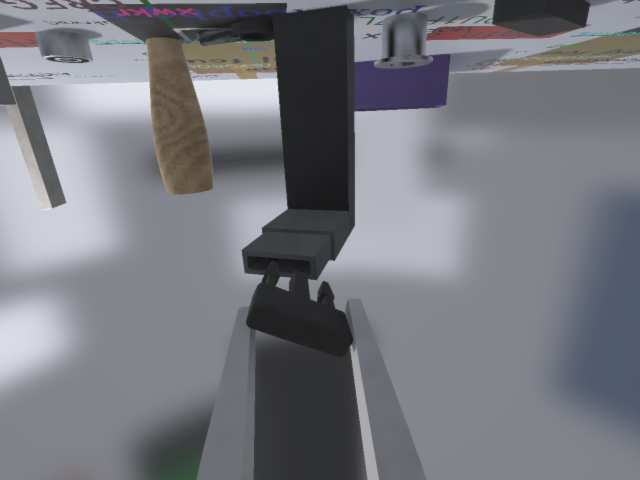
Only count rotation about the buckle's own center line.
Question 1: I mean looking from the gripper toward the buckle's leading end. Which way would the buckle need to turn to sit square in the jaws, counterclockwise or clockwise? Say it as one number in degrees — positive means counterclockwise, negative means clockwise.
27

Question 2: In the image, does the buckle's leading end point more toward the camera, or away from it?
Away

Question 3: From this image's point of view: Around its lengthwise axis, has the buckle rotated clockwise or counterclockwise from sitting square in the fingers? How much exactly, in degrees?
Clockwise, 27°

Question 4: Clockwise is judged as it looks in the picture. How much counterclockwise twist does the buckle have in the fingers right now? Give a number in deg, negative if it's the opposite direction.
-27
